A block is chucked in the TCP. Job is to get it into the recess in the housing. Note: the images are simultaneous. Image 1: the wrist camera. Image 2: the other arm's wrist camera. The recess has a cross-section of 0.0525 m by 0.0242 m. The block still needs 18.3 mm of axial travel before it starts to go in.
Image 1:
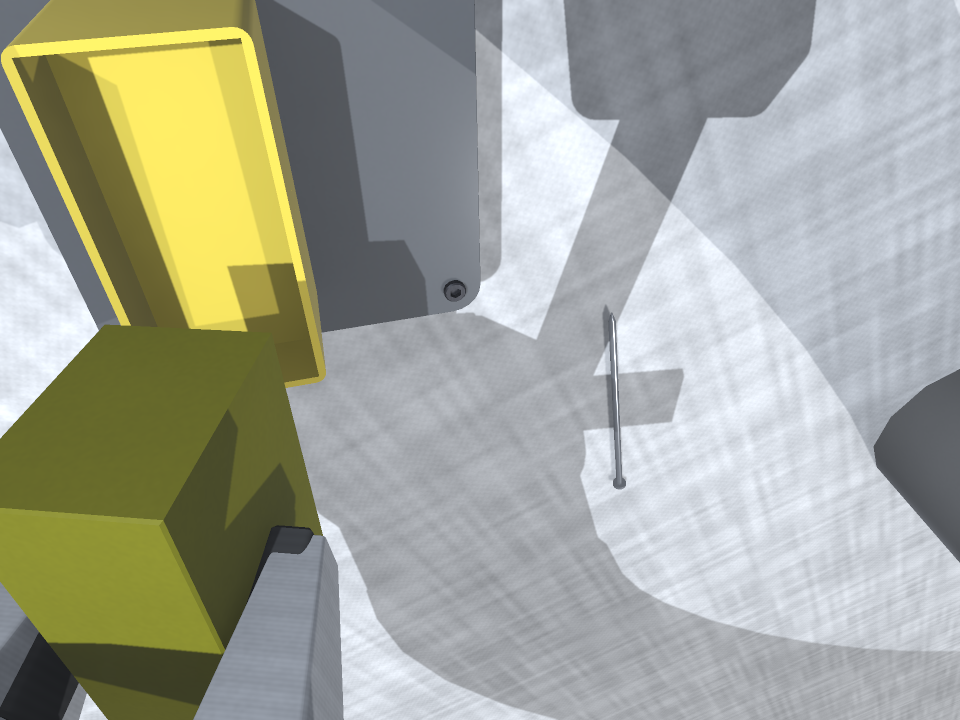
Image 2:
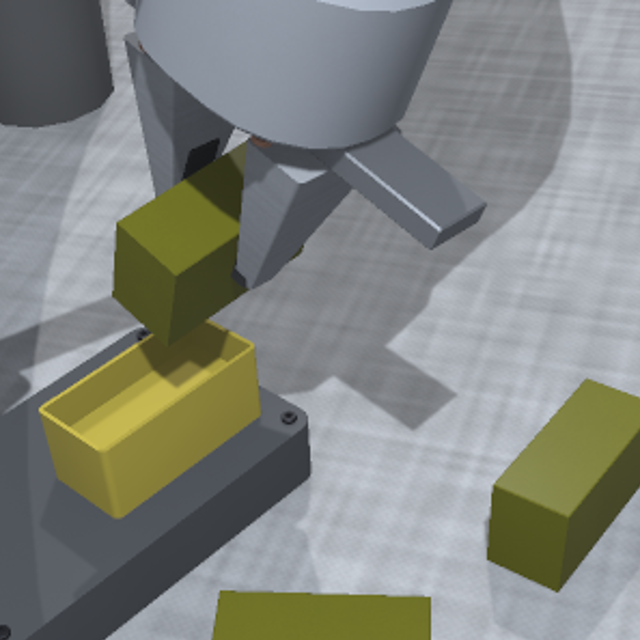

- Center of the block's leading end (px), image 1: [237, 467]
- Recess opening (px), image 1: [197, 249]
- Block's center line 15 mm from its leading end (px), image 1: [191, 557]
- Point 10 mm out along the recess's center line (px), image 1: [191, 290]
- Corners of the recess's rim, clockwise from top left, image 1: [11, 57], [240, 38], [319, 376], [165, 403]
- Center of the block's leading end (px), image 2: [209, 275]
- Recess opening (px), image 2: [148, 376]
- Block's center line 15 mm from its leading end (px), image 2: [215, 236]
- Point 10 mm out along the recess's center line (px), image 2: [142, 346]
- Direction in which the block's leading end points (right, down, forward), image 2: [-0.11, 0.48, 0.87]
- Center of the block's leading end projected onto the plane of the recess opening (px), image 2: [216, 331]
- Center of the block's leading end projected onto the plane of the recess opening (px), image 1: [239, 383]
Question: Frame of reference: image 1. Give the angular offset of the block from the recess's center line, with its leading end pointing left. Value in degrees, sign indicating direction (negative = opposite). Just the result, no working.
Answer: -20
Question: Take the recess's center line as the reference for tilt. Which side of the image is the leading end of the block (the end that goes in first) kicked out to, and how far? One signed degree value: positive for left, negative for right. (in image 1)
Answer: -20°
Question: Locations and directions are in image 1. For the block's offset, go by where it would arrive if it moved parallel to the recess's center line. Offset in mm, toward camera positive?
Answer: -23.7 mm
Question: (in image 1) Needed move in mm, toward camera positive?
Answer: 23.7 mm
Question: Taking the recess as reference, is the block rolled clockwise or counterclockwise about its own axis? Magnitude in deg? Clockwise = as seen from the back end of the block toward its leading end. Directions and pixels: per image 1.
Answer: 0 degrees
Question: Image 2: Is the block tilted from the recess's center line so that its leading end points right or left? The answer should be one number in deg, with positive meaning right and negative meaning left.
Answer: -10
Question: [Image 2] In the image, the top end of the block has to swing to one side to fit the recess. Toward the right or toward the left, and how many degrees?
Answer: Toward the left, 10°
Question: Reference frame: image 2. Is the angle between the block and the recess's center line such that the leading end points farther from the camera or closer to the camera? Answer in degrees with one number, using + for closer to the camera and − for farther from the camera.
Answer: -17
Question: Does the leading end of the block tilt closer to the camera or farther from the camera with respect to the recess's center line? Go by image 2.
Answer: Farther
